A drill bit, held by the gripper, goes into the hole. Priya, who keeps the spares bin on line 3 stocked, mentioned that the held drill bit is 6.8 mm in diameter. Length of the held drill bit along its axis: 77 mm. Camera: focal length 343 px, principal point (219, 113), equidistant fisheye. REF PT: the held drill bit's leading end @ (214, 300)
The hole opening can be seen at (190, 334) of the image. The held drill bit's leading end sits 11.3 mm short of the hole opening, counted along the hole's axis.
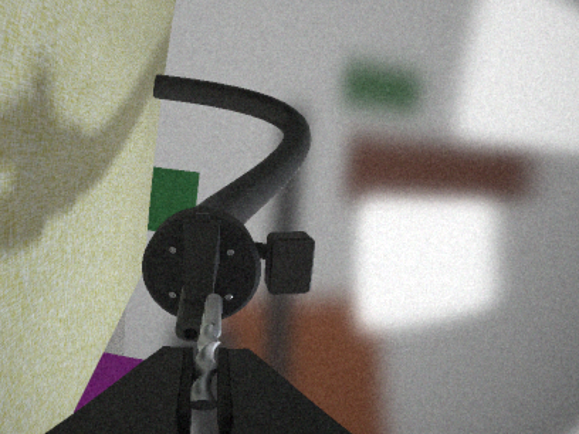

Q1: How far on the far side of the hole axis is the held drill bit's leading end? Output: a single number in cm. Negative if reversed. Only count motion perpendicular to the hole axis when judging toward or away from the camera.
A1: -2.74

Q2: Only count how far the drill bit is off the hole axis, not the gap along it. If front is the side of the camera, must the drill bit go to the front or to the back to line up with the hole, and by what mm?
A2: To the back, 27.4 mm.

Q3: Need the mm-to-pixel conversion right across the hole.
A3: 2.1

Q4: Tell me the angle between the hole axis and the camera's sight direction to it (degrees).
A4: 37 degrees

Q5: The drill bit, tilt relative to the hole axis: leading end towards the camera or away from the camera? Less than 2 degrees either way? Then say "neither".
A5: Away

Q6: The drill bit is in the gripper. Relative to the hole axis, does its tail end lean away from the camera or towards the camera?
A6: Towards

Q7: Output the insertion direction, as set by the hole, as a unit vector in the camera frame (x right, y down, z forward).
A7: [-0.02, 0.00, 1.00]

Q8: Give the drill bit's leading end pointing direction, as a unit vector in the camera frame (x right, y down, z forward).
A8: [0.02, 0.22, 0.97]

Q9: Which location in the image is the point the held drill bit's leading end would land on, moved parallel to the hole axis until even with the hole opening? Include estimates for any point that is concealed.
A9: (213, 287)

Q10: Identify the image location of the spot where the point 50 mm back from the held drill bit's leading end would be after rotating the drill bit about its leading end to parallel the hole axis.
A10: (214, 381)

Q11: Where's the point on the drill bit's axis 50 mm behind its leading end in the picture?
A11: (208, 353)

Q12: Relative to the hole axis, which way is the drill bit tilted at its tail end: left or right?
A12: Left

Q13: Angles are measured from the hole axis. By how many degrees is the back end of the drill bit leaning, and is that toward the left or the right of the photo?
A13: 3°, toward the left.

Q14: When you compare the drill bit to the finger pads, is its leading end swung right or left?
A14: Right
